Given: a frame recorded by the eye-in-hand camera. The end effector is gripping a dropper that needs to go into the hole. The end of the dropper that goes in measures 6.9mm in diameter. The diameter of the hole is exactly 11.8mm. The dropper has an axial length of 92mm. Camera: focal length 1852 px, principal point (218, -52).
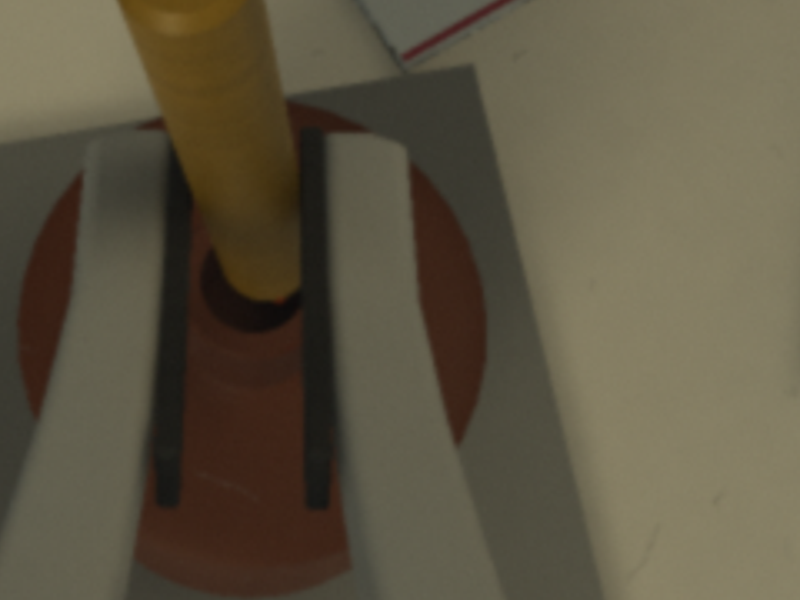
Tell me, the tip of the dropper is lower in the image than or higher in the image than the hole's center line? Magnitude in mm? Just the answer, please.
lower, 3.0 mm
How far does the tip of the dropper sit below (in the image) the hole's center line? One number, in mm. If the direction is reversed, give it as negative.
3.0
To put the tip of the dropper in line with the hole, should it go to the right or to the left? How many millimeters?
left, 2.5 mm
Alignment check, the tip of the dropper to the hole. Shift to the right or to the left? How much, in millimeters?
left, 2.5 mm
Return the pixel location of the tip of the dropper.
(278, 295)
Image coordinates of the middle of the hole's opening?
(254, 279)
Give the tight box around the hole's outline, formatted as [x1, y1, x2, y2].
[200, 226, 308, 333]
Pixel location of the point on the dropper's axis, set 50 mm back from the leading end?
(239, 161)
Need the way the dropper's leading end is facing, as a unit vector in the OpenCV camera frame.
[0.09, 0.39, 0.92]
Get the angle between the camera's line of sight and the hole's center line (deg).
13°
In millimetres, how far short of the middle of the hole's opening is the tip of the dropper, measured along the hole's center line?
Can't tell exactly from nearly end-on: about 0 to 21 mm. A side view would help.
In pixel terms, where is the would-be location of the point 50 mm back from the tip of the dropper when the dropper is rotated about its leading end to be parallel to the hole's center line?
(293, 158)
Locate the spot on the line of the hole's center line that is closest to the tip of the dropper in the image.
(254, 267)
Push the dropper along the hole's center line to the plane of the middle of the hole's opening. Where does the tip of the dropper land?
(277, 306)
